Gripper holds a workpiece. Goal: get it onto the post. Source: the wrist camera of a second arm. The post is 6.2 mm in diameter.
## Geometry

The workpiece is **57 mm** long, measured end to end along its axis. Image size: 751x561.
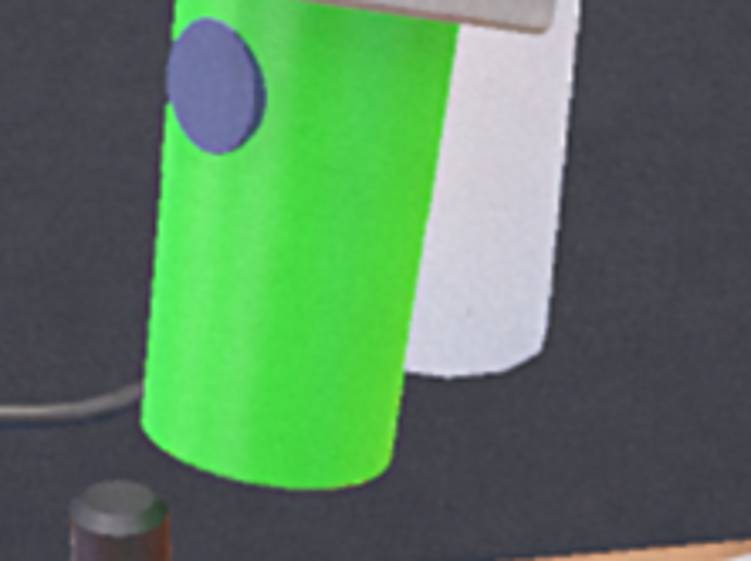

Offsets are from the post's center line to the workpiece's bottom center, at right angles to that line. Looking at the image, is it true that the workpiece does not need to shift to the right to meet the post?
Yes
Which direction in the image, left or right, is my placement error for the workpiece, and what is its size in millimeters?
Right, 9 mm
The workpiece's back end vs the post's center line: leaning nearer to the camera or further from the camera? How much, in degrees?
6.8° further
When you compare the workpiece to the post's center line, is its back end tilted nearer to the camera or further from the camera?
further
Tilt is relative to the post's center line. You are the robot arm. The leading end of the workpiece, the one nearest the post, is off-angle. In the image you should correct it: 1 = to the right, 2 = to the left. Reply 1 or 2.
1
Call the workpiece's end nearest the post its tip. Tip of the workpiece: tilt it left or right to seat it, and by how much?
Right by 7.2°
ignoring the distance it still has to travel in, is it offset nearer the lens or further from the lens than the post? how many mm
further from the lens, 2 mm
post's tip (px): (118, 497)
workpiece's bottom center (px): (267, 440)
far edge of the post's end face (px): (118, 480)
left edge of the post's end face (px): (82, 497)
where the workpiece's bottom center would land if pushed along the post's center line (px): (267, 483)
